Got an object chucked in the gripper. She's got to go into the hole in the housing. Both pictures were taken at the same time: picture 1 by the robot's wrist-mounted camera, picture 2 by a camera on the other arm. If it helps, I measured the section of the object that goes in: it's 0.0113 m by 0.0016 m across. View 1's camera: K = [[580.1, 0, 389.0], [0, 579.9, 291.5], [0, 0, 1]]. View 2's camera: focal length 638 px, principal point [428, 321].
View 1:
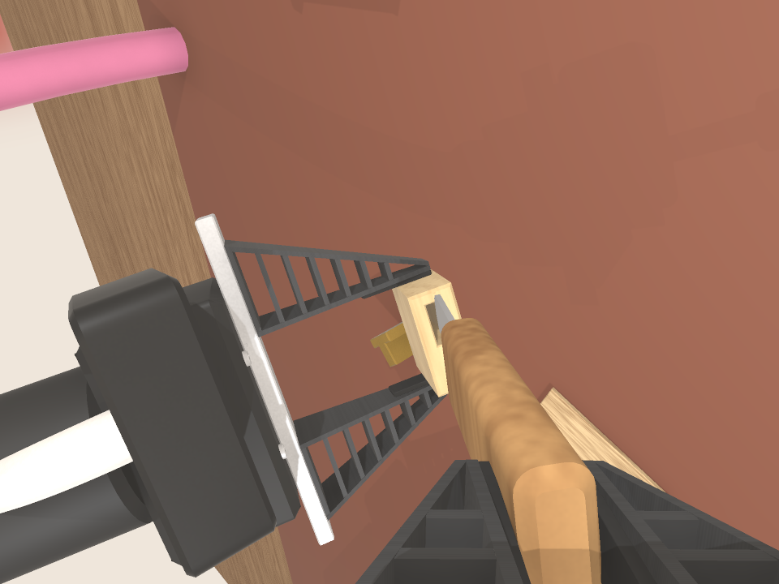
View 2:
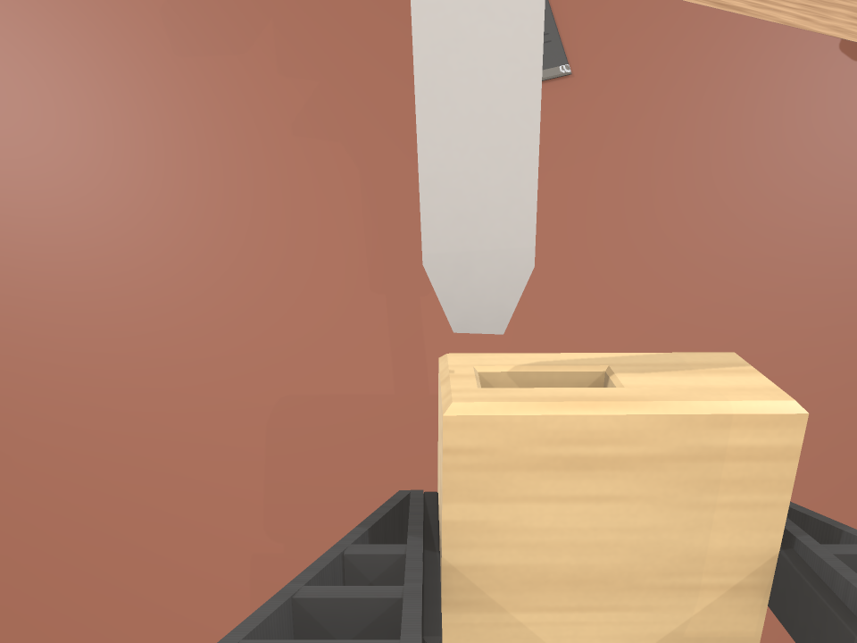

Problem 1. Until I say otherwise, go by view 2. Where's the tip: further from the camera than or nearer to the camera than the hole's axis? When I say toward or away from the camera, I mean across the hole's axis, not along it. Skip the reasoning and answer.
Nearer
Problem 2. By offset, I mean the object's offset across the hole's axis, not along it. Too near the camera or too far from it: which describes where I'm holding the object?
Too near the camera.
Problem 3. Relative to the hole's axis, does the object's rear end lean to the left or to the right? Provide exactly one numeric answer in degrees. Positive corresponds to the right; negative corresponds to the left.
-1
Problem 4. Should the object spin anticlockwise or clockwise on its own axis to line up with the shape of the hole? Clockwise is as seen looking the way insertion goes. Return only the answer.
Anticlockwise
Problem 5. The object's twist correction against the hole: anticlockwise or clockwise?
The twist correction is anticlockwise.
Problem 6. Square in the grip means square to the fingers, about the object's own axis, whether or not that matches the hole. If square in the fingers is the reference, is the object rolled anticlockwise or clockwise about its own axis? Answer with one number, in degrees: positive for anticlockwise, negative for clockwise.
9
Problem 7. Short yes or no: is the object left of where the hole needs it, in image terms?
Yes
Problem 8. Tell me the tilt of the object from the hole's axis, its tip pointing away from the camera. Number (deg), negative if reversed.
8
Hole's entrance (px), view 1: [439, 323]
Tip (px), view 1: [436, 306]
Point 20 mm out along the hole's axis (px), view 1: [457, 341]
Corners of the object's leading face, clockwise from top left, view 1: [434, 298], [436, 298], [438, 314], [436, 314]
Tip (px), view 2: [478, 331]
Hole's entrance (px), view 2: [545, 376]
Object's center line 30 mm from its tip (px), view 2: [477, 24]
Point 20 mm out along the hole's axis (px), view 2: [557, 193]
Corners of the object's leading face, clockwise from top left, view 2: [454, 329], [503, 330], [503, 334], [453, 332]
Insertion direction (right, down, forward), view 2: [0.00, 0.95, 0.32]
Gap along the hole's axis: 5 mm
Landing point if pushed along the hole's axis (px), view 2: [477, 377]
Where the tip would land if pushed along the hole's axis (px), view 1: [432, 302]
